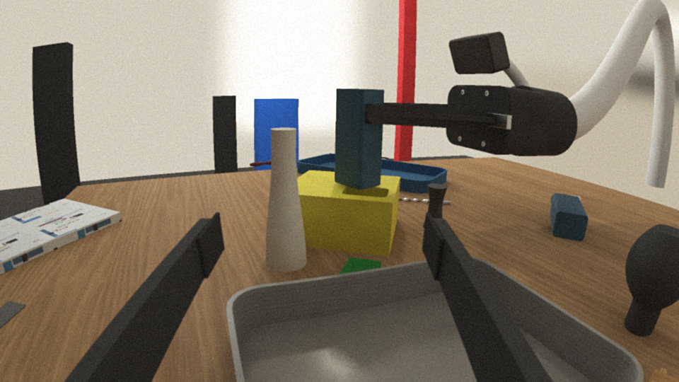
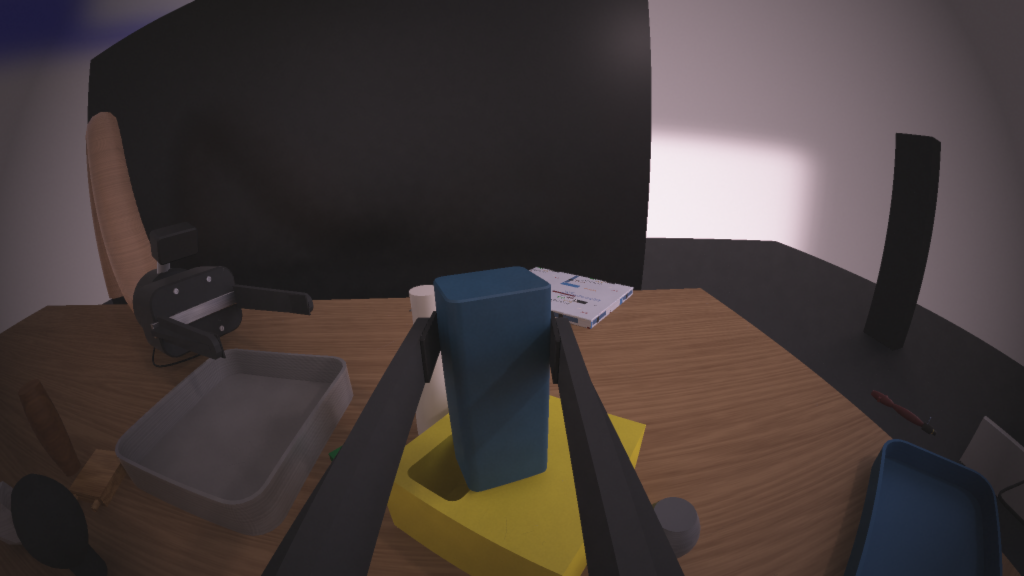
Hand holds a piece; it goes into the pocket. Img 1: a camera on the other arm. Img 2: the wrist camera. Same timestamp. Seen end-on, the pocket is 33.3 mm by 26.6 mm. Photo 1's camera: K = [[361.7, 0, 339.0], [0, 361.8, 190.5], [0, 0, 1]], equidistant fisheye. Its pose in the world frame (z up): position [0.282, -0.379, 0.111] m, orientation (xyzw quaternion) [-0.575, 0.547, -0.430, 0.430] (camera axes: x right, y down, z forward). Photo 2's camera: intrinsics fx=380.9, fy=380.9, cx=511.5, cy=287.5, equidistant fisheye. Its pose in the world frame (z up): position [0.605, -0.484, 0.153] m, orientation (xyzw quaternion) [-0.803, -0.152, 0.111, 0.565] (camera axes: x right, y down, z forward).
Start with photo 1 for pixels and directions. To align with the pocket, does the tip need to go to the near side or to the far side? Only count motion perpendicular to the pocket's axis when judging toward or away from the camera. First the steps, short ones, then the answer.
Photo 1: tip at (357, 183), pocket at (366, 191)
Photo 2: tip at (500, 462), pocket at (455, 464)
Let g be the gap along the axis, d the offset away from photo 1's camera, and s the offset to the right in photo 1
s ≈ -7.1 mm
In photo 1 it looks 6.0 mm out along the axis: 0.97 g + 0.26 d = 6.0
In photo 2 it looks 17.5 mm across the axis (right is positive): 0.81 d - 0.59 s = 17.5
Solving: g = 1.8 mm, d = 16.4 mm
Answer: Near side
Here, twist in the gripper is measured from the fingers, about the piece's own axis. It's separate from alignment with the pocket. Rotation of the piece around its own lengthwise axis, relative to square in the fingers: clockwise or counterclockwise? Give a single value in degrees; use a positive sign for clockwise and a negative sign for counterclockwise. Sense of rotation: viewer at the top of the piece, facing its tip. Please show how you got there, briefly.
Across its tip, its midline runs from (346, 185) to (367, 180)
Square in the fingers, that would run from (343, 184) to (370, 182)
So it's rolled about 22° counterclockwise
Answer: -22
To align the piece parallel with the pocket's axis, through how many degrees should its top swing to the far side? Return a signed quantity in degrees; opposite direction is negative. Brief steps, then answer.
If it were straight, the piece would be seen about 76° from end-on
It's seen about 75° from end-on
Its top leans 76 - 75 = 1° to the near side, so its tip points to the far side
Answer: 1
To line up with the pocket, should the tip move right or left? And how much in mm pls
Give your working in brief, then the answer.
Tip at (357, 183), pocket at (366, 191)
Gap along the axis ≈ 1.8 mm
Pushed straight in, it lands at (357, 185)
Its miss has a component of 9.2 px left
Scale that way ≈ 1.29 px/mm
Offset = 9.2 / 1.29 = 7.1 mm
Answer: Right, 7.1 mm
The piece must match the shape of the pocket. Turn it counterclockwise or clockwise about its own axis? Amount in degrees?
Counterclockwise, 35 degrees
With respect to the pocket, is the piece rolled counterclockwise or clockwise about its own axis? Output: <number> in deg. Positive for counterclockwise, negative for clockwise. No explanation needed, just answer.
-35
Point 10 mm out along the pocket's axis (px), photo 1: (366, 178)
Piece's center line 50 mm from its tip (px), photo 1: (359, 120)
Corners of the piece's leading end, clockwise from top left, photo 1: (333, 181), (354, 177), (381, 184), (360, 190)
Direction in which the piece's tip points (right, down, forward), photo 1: [-0.02, 0.96, 0.28]
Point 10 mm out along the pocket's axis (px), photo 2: (452, 446)
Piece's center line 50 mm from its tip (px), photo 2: (493, 352)
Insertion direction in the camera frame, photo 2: [0.01, 0.94, 0.34]
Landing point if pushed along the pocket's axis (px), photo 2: (500, 465)
